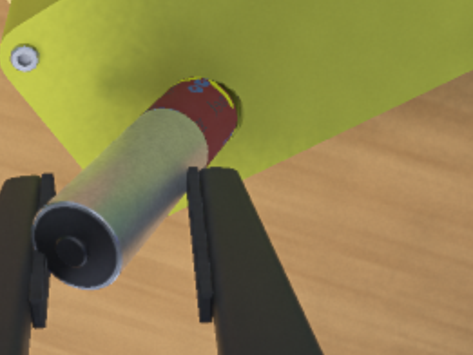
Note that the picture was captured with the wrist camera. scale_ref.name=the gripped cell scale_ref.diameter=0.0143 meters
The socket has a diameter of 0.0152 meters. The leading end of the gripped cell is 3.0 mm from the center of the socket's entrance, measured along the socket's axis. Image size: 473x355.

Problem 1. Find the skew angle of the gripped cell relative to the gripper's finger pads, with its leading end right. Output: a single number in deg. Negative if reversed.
24

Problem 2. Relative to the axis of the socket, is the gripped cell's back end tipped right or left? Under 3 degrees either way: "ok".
left

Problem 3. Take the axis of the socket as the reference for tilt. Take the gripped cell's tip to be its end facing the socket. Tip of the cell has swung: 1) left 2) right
2

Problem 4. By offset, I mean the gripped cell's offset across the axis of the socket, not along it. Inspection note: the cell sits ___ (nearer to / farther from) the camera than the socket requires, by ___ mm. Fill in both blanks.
Nearer to, 3 mm

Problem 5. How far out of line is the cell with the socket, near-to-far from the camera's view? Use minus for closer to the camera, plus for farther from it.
-3 mm

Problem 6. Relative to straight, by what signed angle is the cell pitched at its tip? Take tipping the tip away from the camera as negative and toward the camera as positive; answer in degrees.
-12°

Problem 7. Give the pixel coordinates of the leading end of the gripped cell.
(200, 113)

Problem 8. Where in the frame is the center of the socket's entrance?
(200, 116)

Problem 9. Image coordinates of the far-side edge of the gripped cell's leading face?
(201, 148)

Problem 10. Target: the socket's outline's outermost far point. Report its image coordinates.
(204, 148)

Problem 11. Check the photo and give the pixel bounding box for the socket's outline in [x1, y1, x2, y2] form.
[160, 81, 241, 149]

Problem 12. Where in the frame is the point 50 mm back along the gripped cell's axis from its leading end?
(74, 248)

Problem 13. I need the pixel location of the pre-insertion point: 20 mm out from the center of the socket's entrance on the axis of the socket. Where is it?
(207, 180)

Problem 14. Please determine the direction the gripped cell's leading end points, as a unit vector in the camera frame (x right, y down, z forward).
[0.45, -0.45, 0.77]

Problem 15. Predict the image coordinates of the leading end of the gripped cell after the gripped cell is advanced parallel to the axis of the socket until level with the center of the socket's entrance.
(199, 104)

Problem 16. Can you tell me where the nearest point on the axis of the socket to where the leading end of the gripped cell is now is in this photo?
(201, 124)

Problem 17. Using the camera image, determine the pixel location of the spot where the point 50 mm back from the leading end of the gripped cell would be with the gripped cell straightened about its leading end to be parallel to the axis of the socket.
(223, 308)
